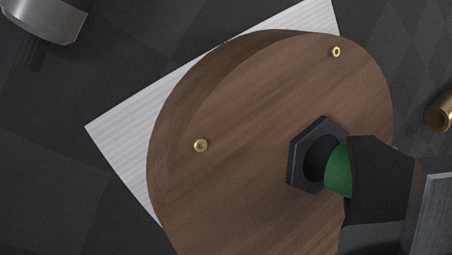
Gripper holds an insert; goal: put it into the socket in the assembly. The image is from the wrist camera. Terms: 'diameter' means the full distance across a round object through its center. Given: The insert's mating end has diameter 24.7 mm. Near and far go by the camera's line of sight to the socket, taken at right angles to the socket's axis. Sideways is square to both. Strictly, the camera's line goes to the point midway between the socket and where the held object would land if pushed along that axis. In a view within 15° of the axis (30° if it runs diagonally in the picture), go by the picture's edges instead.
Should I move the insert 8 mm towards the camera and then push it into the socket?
No. Swing the insert's back end 8° down in the image and 12° towards the camera, pivoting on its leading end. Then make that move, and push it straight in.

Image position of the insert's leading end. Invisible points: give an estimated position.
(337, 167)

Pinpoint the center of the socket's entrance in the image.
(322, 158)

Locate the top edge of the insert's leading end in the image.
(345, 143)

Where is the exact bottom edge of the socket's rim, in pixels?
(310, 181)

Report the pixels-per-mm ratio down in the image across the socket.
2.1

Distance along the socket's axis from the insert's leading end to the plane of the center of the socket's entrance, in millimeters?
4 mm

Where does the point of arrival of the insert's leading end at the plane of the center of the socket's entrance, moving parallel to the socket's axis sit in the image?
(331, 163)
